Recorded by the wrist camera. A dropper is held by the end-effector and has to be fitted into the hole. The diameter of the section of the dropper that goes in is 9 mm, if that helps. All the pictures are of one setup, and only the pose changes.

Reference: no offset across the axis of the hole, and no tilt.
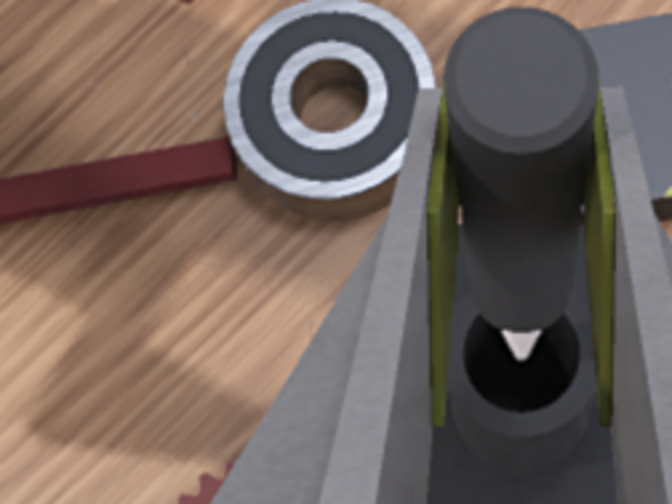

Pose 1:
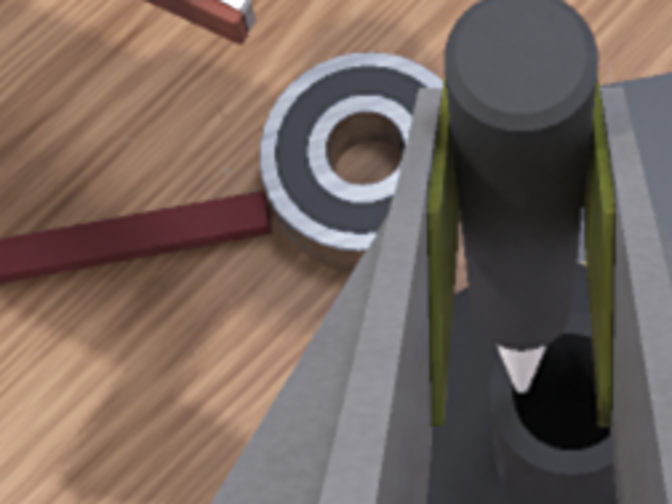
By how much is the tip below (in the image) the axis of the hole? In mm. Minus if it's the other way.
-0.2
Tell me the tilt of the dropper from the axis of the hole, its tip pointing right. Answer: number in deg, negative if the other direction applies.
0
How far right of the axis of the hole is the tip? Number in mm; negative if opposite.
-6.9
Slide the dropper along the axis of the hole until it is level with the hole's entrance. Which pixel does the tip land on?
[521, 390]
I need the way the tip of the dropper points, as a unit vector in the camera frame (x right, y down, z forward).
[0.00, 0.44, 0.90]
